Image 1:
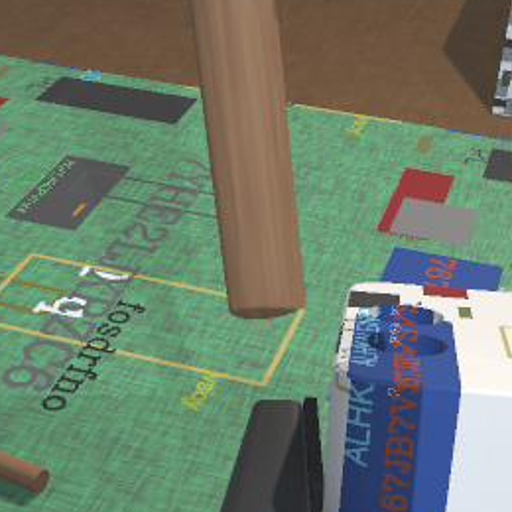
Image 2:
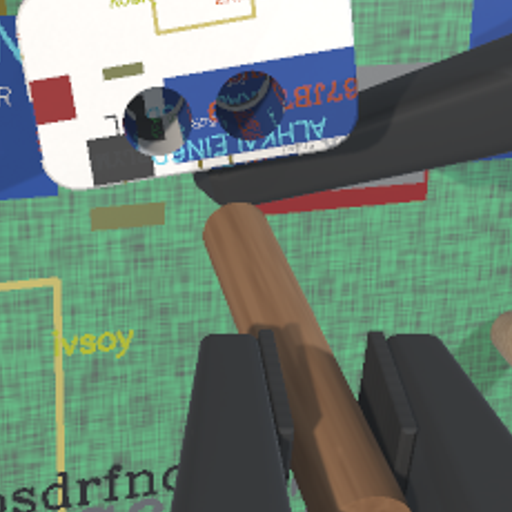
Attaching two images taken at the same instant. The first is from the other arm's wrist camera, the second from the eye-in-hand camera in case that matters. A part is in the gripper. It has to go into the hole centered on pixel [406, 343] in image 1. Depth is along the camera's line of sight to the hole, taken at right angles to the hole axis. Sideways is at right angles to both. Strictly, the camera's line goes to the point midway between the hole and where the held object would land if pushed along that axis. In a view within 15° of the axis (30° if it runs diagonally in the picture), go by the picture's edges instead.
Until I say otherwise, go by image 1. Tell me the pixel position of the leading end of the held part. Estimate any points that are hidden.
[267, 305]
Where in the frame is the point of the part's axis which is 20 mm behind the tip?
[250, 157]
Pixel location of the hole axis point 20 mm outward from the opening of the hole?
[423, 187]
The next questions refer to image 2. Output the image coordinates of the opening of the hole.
[250, 106]
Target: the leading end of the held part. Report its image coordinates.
[235, 232]
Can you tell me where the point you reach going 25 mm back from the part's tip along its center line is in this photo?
[271, 313]
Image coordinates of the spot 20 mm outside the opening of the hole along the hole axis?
[266, 139]
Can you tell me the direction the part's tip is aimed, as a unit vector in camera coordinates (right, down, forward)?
[-0.09, -0.55, 0.83]
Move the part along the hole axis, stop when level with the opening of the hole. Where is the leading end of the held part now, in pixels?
[234, 228]
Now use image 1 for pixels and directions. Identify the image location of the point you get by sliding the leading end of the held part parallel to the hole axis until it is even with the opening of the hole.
[266, 320]
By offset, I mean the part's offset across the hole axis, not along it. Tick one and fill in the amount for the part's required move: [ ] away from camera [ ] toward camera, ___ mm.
Toward camera, 5.4 mm
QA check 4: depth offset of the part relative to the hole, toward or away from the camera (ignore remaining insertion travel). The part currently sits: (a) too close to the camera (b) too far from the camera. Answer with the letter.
b
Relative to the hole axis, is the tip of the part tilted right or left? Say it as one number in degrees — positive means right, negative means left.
9
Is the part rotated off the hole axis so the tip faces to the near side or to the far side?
Far side
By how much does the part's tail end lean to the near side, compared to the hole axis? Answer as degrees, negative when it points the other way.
4
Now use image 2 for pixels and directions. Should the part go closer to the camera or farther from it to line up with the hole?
Closer
